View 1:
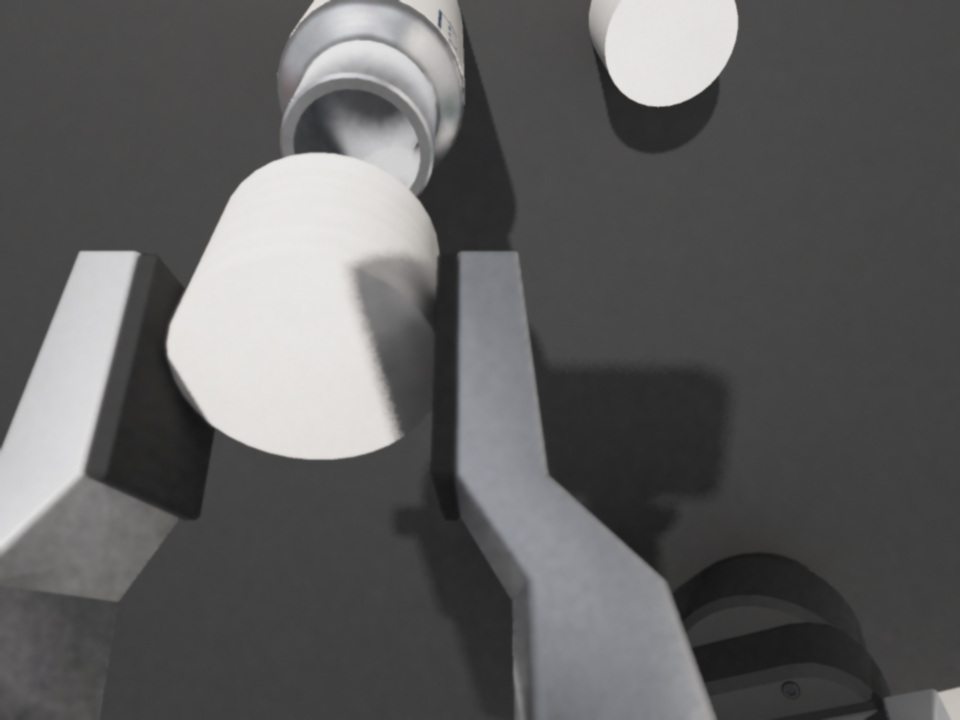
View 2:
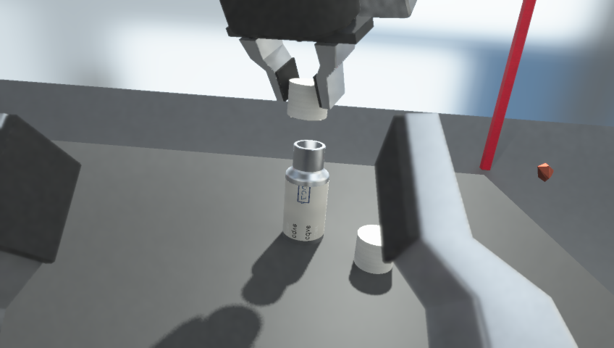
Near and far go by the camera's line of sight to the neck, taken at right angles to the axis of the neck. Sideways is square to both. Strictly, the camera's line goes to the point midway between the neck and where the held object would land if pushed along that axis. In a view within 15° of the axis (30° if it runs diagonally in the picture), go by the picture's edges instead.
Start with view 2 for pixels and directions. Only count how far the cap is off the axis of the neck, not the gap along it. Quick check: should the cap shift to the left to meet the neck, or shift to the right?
It should shift to the right.

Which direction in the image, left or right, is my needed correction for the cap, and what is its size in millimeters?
Right, 3 mm

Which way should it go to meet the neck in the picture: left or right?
Right

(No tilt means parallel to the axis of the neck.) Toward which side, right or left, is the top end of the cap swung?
right

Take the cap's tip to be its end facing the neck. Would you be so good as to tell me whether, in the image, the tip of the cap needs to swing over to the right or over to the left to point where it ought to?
It needs to swing 2° over to the right.

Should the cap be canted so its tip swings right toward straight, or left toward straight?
Right

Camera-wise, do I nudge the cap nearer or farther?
farther

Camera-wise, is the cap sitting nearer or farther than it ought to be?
nearer

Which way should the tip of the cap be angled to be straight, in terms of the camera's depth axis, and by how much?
Toward the camera, 2°

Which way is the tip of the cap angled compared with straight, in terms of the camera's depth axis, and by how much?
Away from the camera, 2°

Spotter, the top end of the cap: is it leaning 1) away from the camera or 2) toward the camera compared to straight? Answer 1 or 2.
2
